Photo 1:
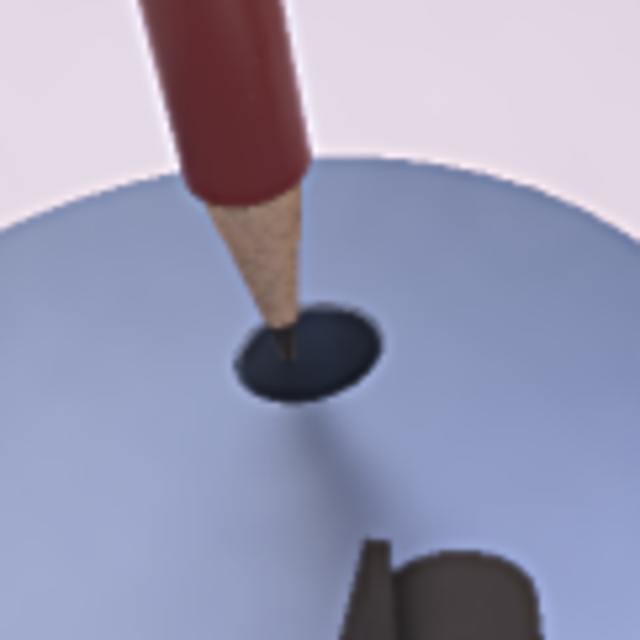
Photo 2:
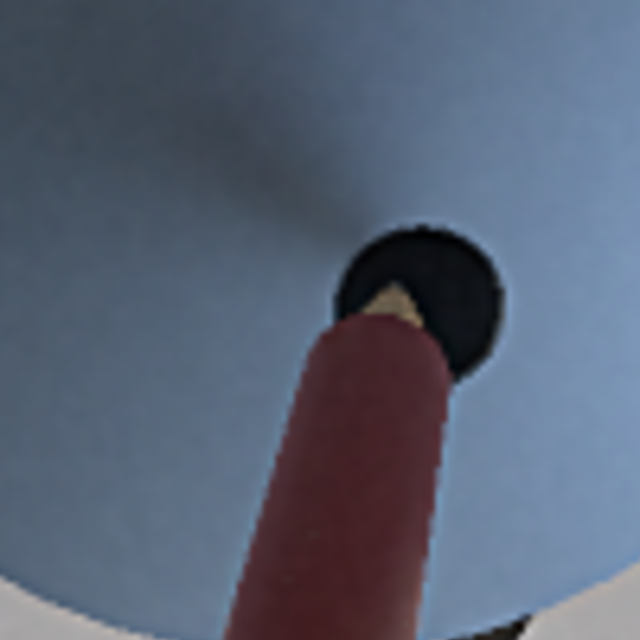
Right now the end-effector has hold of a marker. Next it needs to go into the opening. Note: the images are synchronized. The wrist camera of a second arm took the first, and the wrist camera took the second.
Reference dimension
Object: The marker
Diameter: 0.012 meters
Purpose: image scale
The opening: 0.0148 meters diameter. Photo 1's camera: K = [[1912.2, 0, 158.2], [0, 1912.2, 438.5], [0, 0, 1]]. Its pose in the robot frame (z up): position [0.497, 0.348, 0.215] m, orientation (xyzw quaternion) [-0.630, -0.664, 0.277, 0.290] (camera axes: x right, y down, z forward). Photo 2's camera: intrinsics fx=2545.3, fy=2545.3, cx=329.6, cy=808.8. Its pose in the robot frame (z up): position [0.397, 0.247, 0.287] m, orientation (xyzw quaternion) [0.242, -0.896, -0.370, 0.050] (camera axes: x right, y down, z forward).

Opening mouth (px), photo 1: (308, 351)
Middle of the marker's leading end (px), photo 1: (289, 358)
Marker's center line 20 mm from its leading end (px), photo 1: (257, 214)
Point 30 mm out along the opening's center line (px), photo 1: (246, 108)
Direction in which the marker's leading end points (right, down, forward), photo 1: [0.20, 0.64, 0.74]
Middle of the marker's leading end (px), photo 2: (397, 287)
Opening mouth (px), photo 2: (419, 310)
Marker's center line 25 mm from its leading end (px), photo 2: (377, 378)
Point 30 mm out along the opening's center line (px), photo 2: (447, 430)
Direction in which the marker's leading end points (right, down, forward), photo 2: [0.09, -0.47, 0.88]
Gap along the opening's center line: 2.3 mm
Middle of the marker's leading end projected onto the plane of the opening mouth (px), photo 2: (395, 279)
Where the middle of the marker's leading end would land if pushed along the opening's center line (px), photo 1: (294, 375)
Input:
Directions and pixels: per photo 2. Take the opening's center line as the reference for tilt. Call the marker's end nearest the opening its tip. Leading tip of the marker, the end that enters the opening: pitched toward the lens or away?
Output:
Away
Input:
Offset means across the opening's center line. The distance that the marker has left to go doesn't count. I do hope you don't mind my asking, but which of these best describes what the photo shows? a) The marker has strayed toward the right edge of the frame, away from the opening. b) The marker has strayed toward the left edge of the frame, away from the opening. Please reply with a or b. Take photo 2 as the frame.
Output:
b
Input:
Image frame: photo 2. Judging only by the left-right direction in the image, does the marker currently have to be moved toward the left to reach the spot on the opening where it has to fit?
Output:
No
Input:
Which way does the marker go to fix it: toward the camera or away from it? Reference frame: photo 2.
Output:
Away from the camera, 3.4 mm.
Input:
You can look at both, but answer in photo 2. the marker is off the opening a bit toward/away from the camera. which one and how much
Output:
toward, 3.4 mm
